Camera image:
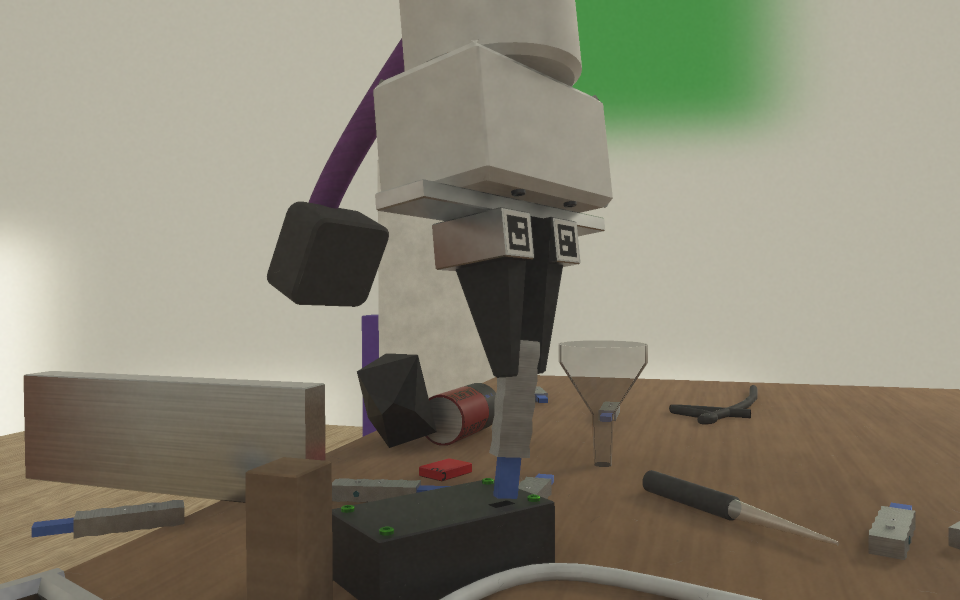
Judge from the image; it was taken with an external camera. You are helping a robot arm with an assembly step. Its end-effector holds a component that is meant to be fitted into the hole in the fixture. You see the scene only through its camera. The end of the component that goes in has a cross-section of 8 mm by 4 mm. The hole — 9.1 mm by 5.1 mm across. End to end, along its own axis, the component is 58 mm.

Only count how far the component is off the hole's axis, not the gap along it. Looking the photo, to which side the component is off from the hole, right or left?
Right
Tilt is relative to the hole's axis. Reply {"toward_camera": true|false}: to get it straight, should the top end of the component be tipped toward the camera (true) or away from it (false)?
{"toward_camera": true}
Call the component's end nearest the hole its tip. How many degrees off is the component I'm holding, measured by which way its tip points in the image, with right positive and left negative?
-6°
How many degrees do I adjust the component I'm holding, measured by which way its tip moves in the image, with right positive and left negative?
6°
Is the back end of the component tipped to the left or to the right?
right
